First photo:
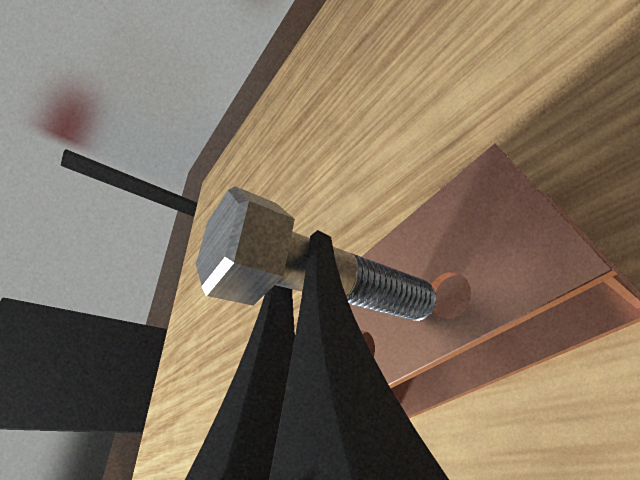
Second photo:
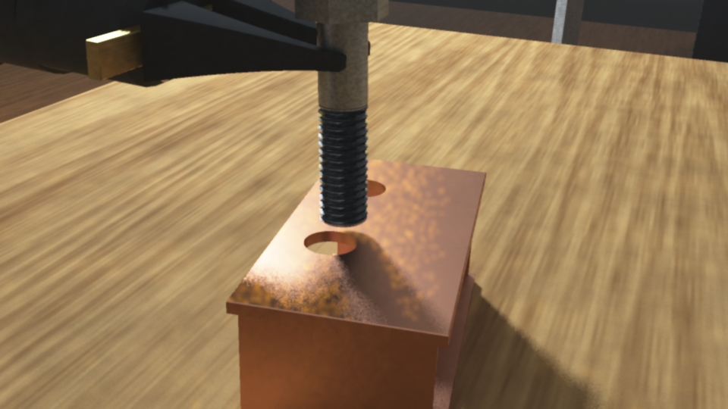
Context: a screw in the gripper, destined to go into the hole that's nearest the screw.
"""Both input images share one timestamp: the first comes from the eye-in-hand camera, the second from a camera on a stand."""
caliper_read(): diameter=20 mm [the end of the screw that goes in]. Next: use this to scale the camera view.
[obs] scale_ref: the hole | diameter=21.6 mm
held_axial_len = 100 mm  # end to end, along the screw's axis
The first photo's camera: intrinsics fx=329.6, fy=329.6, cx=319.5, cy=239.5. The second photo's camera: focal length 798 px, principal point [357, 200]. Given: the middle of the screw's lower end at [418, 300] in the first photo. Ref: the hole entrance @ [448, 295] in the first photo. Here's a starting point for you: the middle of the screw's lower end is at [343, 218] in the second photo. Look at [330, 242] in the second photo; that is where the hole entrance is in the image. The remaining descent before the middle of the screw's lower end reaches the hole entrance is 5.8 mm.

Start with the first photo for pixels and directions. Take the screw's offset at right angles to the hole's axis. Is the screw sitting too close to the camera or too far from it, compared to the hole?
Too far
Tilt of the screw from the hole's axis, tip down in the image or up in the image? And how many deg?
Up, 3 deg
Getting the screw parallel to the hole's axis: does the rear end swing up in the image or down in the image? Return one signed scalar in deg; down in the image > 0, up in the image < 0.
-3
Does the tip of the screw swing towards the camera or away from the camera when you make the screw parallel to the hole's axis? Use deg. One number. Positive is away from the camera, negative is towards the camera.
-1
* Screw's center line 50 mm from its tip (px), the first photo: [338, 274]
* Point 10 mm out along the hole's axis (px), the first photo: [435, 289]
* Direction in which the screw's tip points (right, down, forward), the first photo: [0.79, 0.30, 0.54]
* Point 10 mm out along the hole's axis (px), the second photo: [330, 220]
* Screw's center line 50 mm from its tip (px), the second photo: [343, 100]
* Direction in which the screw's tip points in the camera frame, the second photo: [0.00, 0.93, 0.37]
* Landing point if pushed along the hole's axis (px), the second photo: [343, 231]
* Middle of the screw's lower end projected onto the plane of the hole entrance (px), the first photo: [426, 303]
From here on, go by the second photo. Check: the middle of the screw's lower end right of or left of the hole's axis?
Right
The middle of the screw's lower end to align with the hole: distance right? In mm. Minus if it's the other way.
-5.2
